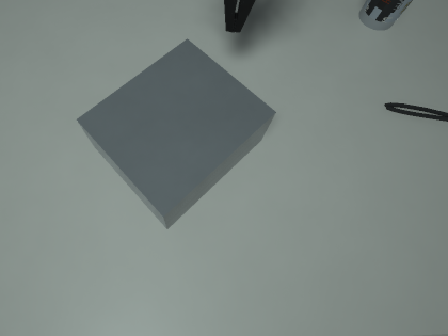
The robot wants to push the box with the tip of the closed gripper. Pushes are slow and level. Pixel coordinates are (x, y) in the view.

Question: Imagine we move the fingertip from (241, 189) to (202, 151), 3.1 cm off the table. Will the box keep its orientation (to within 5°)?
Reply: Yes
